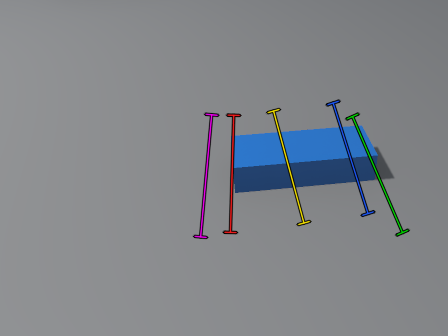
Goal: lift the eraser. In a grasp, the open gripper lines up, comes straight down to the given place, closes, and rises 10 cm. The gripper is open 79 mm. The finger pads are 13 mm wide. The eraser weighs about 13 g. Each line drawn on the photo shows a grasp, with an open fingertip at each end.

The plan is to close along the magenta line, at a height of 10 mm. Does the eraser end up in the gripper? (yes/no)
no
